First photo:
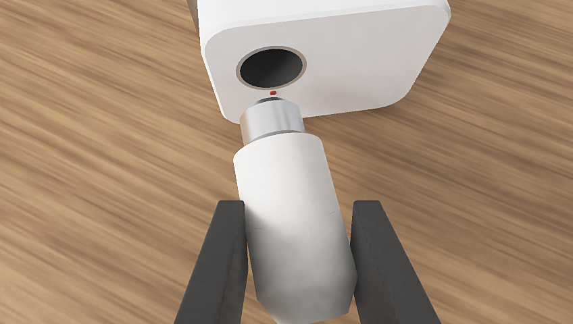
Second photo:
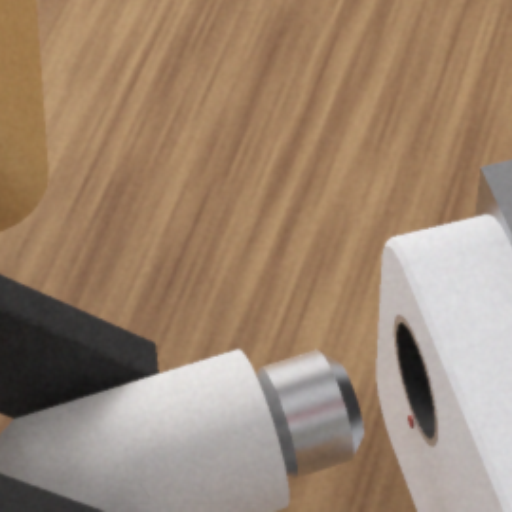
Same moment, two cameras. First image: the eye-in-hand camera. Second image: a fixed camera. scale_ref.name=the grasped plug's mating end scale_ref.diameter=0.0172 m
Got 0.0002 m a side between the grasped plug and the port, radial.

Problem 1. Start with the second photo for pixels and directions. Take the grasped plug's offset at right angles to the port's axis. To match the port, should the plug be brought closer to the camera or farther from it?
Closer
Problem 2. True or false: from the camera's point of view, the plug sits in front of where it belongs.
False
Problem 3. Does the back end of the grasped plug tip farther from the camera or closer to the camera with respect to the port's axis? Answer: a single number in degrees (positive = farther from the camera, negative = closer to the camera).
-2
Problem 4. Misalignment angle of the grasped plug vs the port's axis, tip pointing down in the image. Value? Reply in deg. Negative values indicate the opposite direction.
-3
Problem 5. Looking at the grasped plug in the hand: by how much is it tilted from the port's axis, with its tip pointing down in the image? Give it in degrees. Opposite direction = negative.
-3
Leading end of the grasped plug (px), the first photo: [268, 108]
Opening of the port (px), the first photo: [271, 69]
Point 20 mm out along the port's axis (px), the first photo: [281, 133]
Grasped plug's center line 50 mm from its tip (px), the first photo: [308, 293]
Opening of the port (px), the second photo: [415, 380]
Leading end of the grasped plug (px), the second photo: [349, 400]
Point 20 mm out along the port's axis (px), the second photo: [286, 413]
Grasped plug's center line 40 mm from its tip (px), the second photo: [94, 481]
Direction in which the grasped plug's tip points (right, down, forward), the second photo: [0.94, -0.26, 0.20]
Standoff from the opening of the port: 10 mm
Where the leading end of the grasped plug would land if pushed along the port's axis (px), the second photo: [409, 384]
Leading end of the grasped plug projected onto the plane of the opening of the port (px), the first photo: [264, 80]
